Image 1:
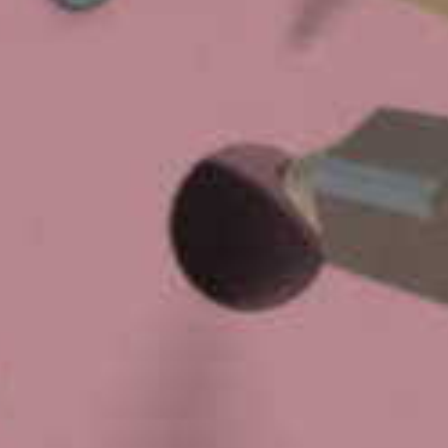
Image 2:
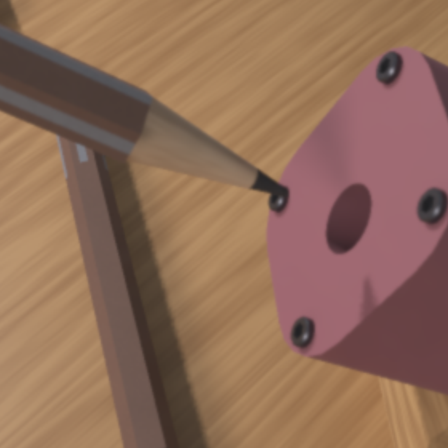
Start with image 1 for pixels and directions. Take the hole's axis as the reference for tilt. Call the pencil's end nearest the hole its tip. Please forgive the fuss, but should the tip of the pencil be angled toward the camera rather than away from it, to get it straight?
Yes
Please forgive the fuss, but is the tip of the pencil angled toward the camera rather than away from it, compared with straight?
No
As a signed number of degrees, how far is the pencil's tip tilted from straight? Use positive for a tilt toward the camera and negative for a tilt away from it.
-2°
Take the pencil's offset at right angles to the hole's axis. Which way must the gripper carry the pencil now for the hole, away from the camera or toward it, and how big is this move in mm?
Away from the camera, 1 mm.
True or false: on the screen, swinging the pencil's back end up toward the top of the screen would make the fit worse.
False
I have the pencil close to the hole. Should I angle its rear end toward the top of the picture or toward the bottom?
Top
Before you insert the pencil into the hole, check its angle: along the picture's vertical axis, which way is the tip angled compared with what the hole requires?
Up
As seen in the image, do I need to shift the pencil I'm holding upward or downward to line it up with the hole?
downward
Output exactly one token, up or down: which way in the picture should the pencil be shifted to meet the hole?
down
